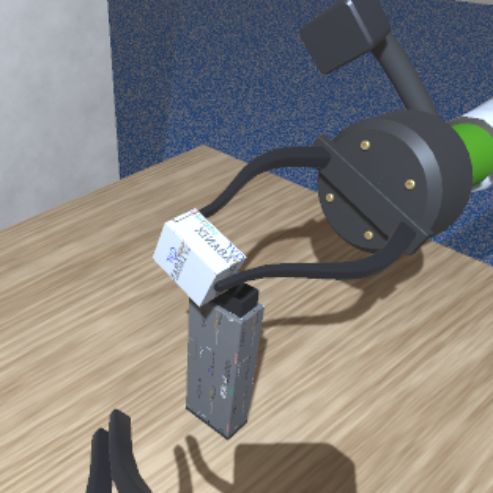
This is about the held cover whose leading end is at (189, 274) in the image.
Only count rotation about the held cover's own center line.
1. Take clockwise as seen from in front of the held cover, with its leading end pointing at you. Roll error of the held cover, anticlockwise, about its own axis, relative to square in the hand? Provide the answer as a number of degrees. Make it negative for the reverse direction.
-7

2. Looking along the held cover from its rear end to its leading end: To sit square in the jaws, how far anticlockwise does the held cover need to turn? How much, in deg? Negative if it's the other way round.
-7
